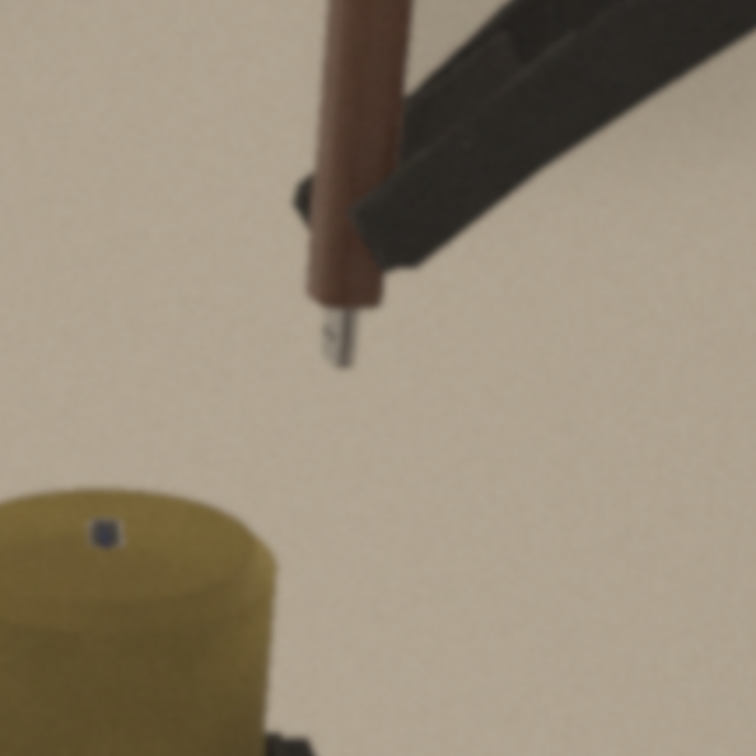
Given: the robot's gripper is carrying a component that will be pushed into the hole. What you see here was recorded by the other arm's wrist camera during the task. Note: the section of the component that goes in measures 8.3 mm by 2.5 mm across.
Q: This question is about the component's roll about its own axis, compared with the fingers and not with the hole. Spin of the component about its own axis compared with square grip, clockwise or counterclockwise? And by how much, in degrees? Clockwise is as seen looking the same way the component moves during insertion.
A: Clockwise, 10 deg
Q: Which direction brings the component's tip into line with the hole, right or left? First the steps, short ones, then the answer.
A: Leading end at [337, 361], hole at [105, 533]
Gap along the axis ≈ 18.0 mm
Pushed straight in, it lands at [324, 507]
Its miss has a component of 216.6 px right
Scale that way ≈ 8.46 px/mm
Offset = 216.6 / 8.46 = 25.6 mm
Answer: Left
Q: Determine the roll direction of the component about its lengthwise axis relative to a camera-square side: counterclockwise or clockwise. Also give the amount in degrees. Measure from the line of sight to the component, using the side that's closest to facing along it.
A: Counterclockwise, 14 deg
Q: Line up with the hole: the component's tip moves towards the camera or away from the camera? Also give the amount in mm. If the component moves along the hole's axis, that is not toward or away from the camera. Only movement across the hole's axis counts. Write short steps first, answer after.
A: Leading end at [337, 361], hole at [105, 533]
Gap along the axis ≈ 18.0 mm
Pushed straight in, it lands at [324, 507]
Its miss has a component of 35.1 px away from the camera
Scale that way ≈ 2.91 px/mm
Offset = 35.1 / 2.91 = 12.1 mm
Answer: Towards, 12.1 mm
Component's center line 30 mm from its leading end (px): [362, 81]
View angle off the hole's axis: 69 deg
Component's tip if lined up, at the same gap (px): [107, 380]
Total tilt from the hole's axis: 0 deg
